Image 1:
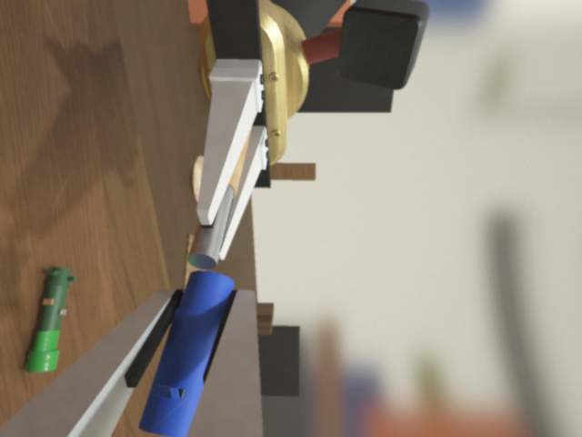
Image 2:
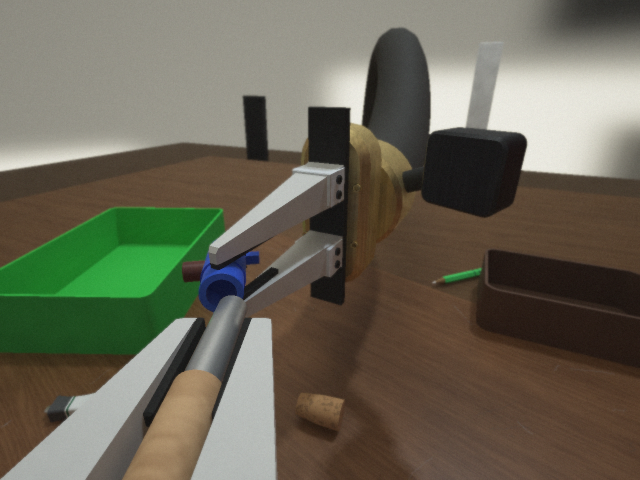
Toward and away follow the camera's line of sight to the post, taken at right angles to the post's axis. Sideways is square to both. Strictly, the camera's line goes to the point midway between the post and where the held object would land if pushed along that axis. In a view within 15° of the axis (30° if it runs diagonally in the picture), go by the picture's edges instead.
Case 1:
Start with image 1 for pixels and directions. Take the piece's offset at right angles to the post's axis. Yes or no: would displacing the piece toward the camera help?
Yes
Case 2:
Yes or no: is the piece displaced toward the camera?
No
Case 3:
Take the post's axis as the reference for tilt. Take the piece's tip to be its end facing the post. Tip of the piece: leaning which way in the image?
Right
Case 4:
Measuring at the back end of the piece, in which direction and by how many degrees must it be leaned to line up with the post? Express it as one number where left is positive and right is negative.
-2°
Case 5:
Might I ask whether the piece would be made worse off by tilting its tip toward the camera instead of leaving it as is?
Yes
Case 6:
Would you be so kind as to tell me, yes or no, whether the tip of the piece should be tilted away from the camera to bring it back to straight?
Yes
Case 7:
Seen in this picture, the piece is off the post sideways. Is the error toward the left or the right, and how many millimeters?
Toward the right, 5 mm
